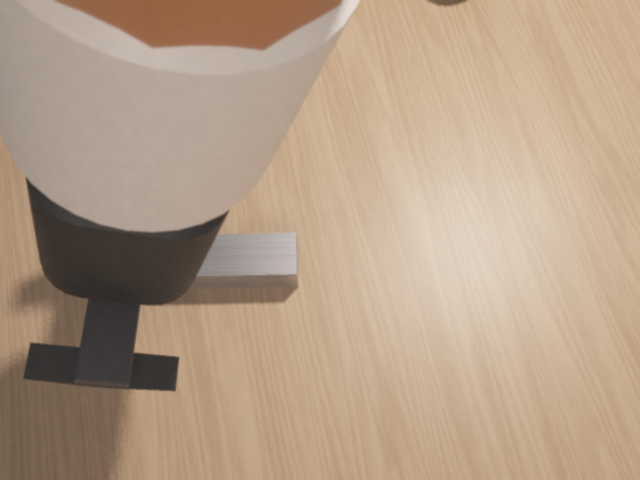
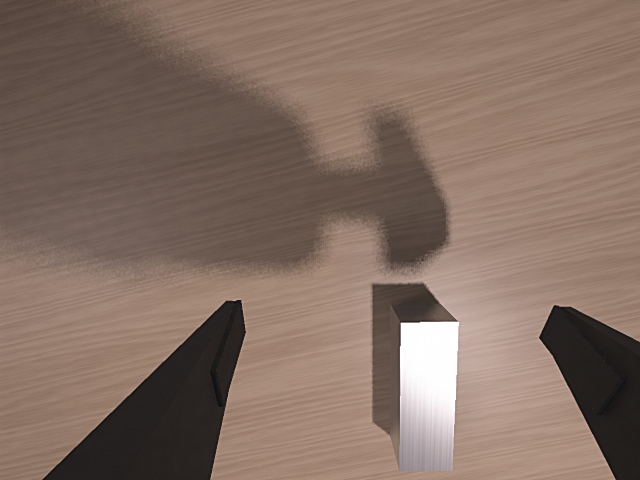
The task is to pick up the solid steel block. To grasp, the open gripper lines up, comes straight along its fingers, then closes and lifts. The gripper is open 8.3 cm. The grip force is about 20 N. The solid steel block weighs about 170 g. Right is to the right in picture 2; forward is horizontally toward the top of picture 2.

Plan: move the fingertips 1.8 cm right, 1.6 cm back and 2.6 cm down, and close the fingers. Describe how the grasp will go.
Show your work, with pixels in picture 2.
Open fingertips: (311, 328) and (541, 332)
Their height above the table: 1.5 cm
Way in: clear.
The fingers overlap it by 0.5 cm from their tips.
Width at the pads: 2.0 cm
Once gripped, the pads press on it head-on.
Weight: about 170 g
Center of mass: (420, 385)
The pads can hold that.
Answer: It's held firmly, and lifts cleanly.
